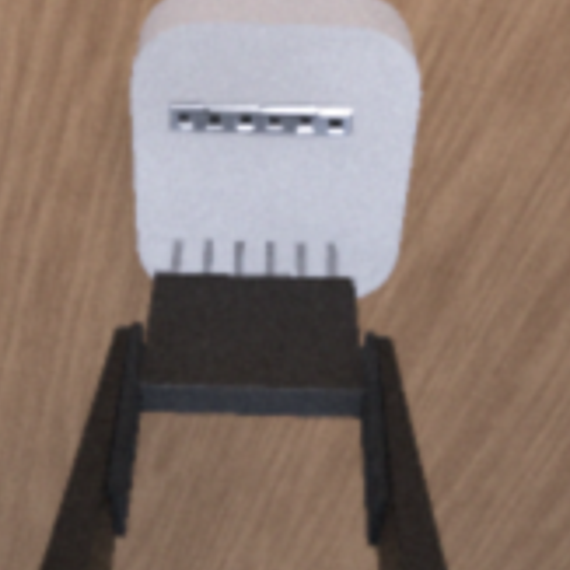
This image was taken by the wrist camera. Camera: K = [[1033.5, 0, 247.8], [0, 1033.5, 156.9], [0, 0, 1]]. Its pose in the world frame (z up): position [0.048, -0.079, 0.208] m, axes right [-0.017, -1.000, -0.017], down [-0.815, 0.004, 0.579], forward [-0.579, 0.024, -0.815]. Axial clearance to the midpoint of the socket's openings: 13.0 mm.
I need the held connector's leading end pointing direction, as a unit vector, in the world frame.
[0.02, 0.00, -1.00]
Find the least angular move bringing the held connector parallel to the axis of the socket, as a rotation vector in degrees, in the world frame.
[0, 1, 0]
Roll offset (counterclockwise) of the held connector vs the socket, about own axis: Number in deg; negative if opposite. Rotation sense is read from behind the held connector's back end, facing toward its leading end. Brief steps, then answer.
Across its leading end, its midline runs from [174, 242] to [335, 246]
Matched to the socket, that would run from [174, 241] to [335, 247]
So it's rolled about 0°
=> 0
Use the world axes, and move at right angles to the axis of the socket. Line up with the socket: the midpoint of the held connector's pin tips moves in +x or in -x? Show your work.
Move right ≈ 0.6 mm, along [-0.02, -1.00, 0.00]
Move away from the camera ≈ -15.8 mm, along [-1.00, 0.02, 0.00]
x: 0.6 × -0.02 + -15.8 × -1.0 = 15.8 mm
=> +x
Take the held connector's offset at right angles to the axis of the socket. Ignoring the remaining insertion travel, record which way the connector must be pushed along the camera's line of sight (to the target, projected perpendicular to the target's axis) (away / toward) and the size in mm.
Toward, 15.8 mm
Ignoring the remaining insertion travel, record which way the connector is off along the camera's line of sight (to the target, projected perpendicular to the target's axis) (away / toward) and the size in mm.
Away, 15.8 mm
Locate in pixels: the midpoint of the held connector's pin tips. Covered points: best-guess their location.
[254, 244]
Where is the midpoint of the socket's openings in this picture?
[260, 122]
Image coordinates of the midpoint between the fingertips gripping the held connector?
[252, 351]
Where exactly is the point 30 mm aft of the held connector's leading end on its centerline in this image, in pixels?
[251, 384]
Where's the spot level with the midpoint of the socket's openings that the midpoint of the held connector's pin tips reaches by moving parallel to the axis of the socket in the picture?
[255, 196]
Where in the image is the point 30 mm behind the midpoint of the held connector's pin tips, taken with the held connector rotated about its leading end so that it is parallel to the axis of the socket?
[252, 380]
